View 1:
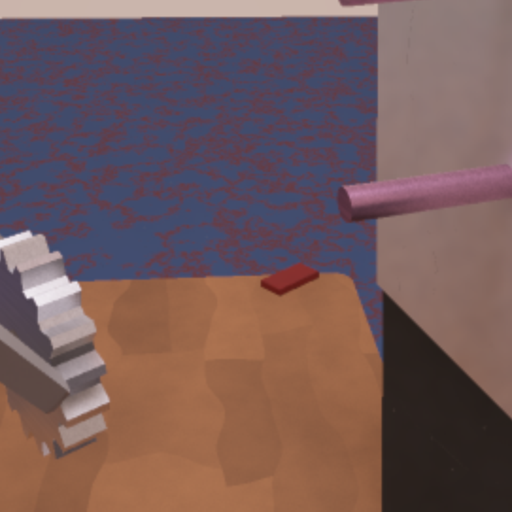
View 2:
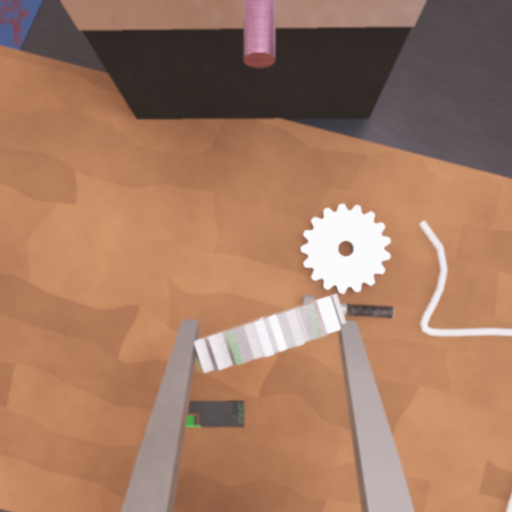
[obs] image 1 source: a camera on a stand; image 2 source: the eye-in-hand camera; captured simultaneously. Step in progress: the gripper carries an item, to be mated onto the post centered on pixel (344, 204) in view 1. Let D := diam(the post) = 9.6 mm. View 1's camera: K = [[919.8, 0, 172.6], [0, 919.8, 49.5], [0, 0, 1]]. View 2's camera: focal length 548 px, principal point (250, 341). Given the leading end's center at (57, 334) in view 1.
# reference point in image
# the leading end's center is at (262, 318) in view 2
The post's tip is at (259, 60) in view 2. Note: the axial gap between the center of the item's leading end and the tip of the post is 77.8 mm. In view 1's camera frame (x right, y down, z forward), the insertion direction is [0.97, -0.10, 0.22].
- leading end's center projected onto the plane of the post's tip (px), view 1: (347, 286)

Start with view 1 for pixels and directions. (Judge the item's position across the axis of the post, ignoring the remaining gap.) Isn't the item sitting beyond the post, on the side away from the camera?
Yes

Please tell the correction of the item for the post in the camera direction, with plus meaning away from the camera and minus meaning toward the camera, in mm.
-9.1 mm
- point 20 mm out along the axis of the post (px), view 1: (272, 215)

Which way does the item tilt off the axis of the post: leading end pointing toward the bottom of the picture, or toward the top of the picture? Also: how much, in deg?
11° up

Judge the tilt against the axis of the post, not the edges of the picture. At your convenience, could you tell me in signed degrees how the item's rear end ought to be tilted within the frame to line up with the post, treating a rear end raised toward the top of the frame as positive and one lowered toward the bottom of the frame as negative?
+11°
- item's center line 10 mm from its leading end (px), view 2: (271, 345)
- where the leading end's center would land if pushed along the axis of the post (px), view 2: (264, 92)

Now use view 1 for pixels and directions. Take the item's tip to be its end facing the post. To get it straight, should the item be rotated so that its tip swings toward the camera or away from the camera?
Toward the camera

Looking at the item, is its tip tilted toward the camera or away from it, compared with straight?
away
